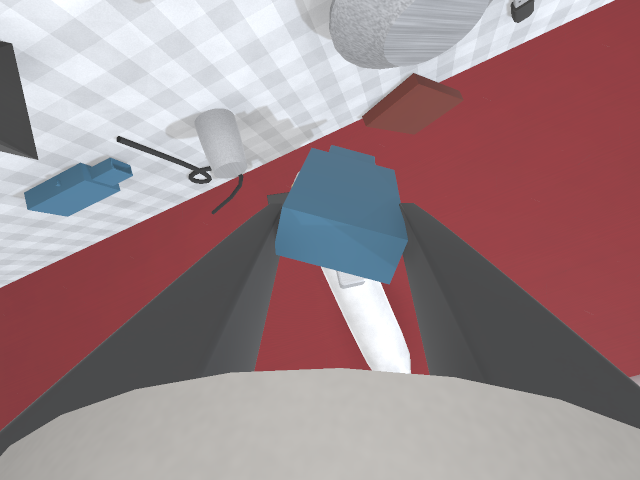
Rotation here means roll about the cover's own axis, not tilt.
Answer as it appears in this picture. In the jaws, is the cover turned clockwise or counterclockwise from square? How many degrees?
14.9° clockwise
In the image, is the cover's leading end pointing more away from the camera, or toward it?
away
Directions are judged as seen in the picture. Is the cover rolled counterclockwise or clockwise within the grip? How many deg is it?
14.9° clockwise
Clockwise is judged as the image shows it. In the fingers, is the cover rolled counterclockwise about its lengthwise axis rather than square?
no
